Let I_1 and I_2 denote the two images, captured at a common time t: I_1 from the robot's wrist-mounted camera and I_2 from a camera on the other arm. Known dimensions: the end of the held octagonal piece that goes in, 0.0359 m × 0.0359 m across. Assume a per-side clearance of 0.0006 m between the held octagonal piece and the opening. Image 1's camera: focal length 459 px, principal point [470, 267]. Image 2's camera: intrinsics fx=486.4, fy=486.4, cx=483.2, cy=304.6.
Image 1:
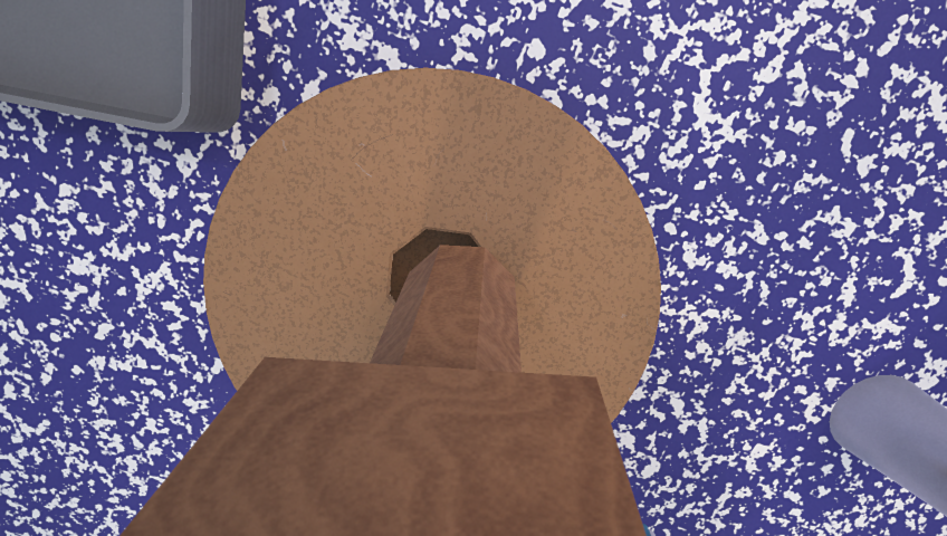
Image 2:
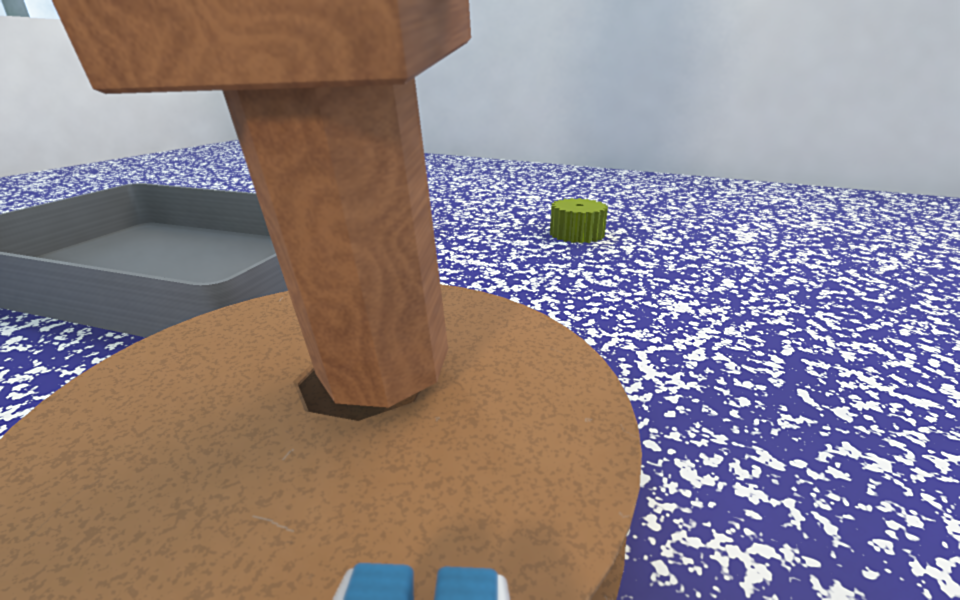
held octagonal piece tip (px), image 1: [461, 294]
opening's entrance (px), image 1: [441, 282]
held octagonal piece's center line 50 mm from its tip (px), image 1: [445, 385]
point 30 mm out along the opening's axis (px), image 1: [433, 313]
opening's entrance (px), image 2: [364, 375]
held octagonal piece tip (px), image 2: [383, 361]
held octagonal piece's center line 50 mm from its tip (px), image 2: [347, 199]
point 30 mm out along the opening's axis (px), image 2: [352, 286]
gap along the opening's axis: 0.73 cm
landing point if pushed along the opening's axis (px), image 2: [385, 381]
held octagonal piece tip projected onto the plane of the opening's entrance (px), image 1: [461, 287]
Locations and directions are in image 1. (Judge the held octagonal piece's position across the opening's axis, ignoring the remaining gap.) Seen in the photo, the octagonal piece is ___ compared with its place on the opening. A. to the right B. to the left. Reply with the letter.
A
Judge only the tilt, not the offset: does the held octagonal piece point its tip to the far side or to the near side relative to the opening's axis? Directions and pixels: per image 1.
near side
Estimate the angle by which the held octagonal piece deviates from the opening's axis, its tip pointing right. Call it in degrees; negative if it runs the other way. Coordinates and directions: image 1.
1
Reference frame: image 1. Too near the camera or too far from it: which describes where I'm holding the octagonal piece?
Too far from it.
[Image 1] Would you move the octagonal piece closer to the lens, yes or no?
Yes
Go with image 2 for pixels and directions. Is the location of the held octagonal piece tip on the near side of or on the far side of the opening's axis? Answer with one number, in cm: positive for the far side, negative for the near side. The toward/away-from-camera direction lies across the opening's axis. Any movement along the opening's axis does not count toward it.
-0.47
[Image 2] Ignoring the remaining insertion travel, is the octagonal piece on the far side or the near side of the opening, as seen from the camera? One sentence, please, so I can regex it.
It is on the near side.
